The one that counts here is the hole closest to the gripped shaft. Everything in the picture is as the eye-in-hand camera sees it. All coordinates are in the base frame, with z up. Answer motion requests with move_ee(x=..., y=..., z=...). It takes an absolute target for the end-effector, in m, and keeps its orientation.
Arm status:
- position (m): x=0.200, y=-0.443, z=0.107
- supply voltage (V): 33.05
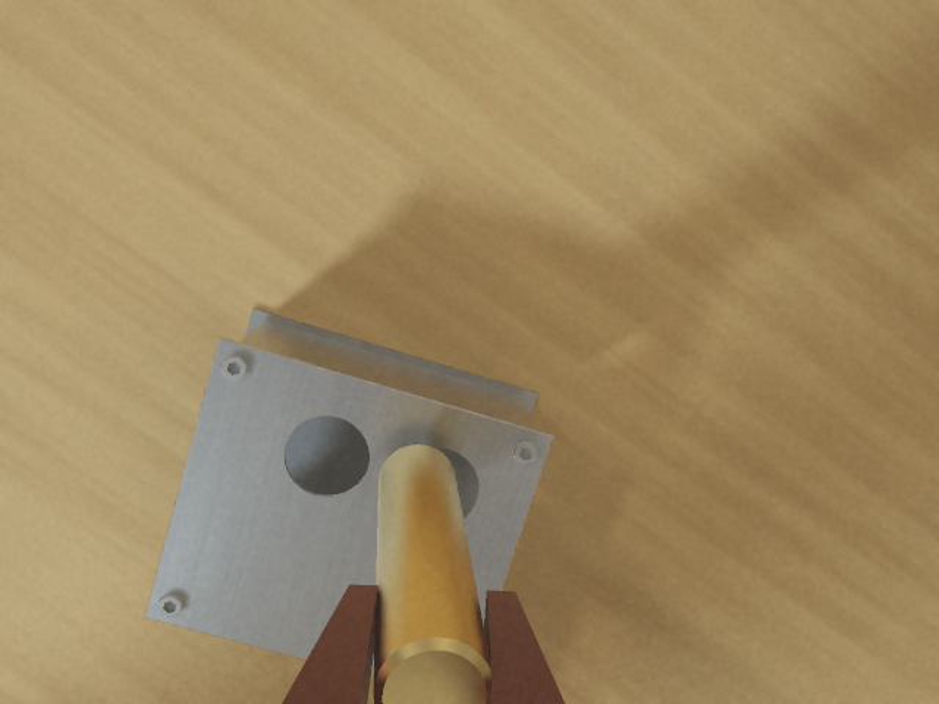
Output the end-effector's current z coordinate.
0.107
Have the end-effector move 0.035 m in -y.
move_ee(x=0.200, y=-0.478, z=0.107)
